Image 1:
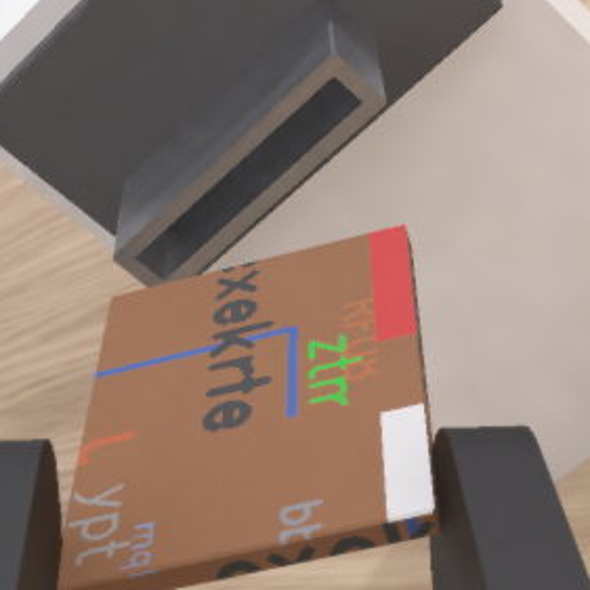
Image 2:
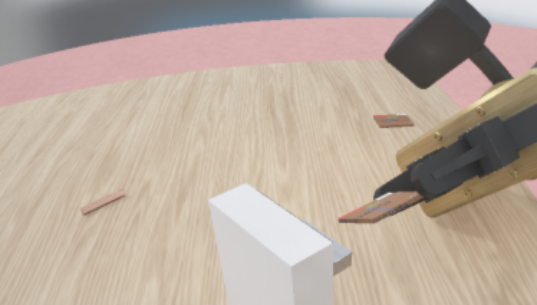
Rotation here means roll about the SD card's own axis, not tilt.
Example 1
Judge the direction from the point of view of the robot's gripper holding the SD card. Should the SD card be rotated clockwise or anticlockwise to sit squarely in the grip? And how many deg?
17° clockwise
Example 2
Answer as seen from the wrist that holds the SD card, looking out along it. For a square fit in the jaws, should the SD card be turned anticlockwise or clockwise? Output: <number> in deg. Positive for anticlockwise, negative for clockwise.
-17
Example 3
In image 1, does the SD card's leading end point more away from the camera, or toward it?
away
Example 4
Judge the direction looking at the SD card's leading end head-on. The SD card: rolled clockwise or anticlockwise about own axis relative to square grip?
clockwise
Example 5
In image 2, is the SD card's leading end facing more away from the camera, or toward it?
toward
